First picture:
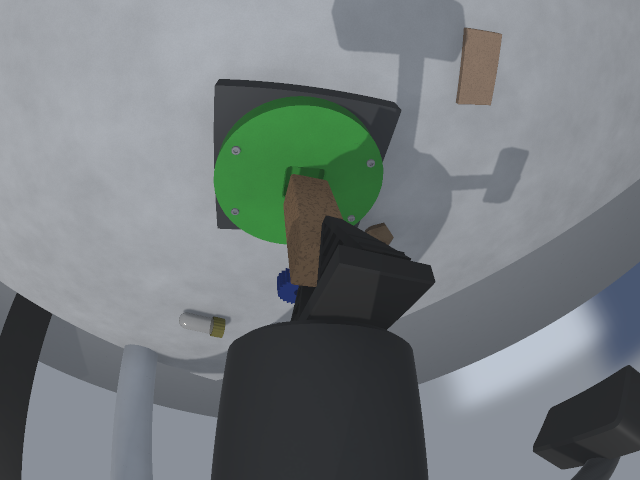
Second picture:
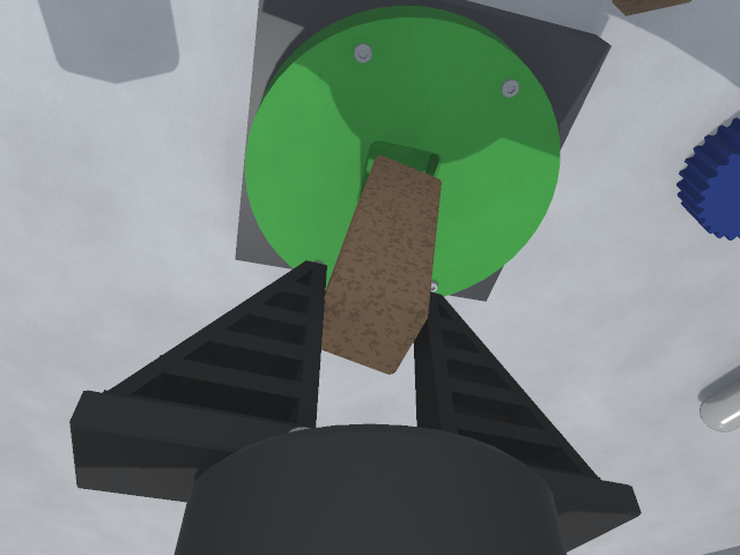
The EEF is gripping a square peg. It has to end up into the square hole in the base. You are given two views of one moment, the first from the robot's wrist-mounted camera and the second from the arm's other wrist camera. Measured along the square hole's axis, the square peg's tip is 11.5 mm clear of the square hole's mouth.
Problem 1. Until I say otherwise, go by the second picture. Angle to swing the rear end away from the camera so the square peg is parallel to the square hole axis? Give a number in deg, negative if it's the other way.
4
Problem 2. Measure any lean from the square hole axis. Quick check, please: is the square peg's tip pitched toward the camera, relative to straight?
No
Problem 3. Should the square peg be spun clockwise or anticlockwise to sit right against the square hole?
anticlockwise
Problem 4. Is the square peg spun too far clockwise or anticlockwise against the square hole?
clockwise
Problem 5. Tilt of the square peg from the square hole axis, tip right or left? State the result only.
Right
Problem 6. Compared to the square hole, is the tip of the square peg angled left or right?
Right.
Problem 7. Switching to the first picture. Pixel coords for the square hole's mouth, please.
(303, 184)
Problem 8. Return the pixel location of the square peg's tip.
(305, 194)
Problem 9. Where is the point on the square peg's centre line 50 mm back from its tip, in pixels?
(317, 244)
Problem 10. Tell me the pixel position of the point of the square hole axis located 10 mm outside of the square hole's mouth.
(304, 194)
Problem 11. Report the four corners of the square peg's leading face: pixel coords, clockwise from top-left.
(291, 173), (328, 180), (318, 213), (282, 207)
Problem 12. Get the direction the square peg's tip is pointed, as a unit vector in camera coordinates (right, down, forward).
[-0.15, -0.59, 0.79]
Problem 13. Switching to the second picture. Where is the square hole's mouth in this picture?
(398, 180)
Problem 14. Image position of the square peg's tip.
(397, 196)
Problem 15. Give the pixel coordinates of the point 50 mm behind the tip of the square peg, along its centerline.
(375, 288)
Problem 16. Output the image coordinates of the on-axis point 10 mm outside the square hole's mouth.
(400, 194)
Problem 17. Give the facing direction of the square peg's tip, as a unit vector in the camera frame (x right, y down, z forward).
[0.16, -0.59, 0.79]
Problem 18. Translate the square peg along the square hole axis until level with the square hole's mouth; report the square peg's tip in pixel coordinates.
(395, 180)
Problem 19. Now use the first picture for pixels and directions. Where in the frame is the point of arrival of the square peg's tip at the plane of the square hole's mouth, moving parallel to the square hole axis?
(303, 182)
